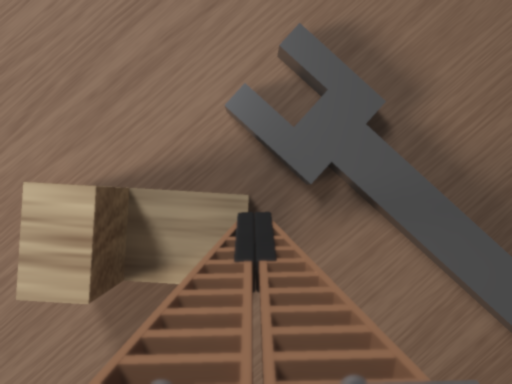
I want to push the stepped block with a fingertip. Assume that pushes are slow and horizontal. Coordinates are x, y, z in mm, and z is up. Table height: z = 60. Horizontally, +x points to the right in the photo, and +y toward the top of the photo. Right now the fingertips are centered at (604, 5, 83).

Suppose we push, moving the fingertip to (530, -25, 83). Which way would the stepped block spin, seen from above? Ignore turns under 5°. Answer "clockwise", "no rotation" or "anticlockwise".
clockwise
